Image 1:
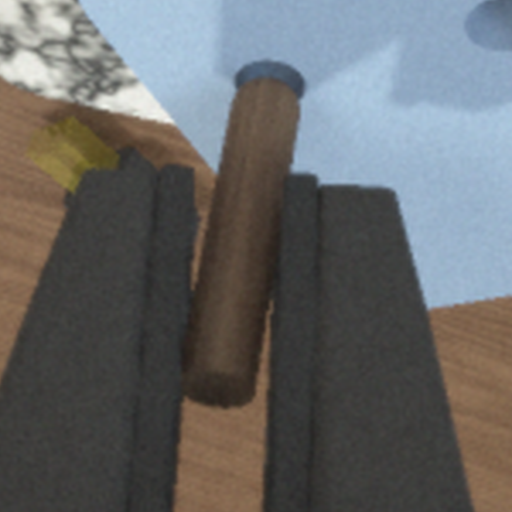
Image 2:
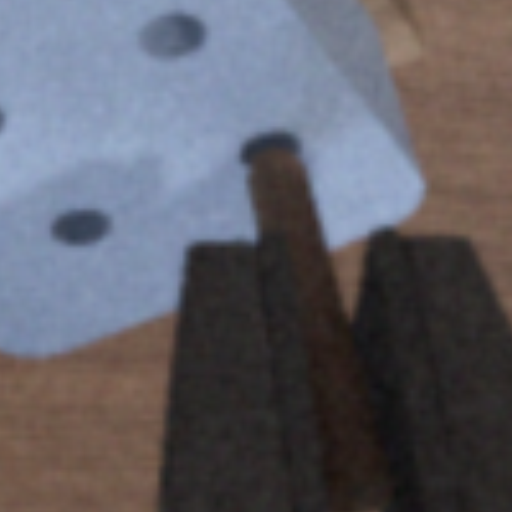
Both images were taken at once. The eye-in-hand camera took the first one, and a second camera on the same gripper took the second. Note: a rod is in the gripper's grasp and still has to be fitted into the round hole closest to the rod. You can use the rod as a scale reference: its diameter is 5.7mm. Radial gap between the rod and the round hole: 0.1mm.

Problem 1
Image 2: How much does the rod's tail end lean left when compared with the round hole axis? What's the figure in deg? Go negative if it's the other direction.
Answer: -2

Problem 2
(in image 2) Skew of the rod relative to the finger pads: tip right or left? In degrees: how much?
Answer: left, 6°
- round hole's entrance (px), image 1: [270, 85]
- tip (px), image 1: [269, 85]
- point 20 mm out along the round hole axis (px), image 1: [244, 289]
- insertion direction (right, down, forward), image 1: [0.11, -0.84, 0.54]
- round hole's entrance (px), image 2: [270, 151]
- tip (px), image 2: [270, 153]
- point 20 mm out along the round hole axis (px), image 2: [318, 380]
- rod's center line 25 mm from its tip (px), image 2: [345, 450]
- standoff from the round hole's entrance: 0.02 cm
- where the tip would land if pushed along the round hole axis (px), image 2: [270, 151]
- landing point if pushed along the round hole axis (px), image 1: [270, 84]
